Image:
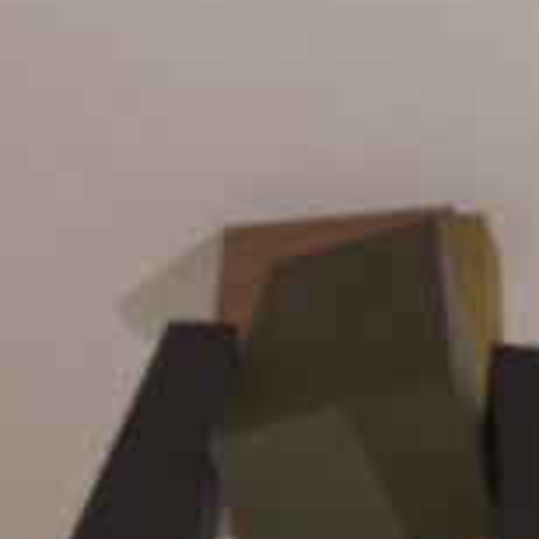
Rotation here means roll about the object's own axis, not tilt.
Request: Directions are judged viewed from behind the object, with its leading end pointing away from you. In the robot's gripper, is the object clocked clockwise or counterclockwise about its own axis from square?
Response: Counterclockwise
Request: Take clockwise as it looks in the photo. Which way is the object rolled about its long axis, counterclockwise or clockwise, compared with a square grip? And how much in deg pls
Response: Counterclockwise, 20 degrees
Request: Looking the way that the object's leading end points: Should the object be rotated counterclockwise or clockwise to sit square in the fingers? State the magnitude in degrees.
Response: Clockwise, 20 degrees
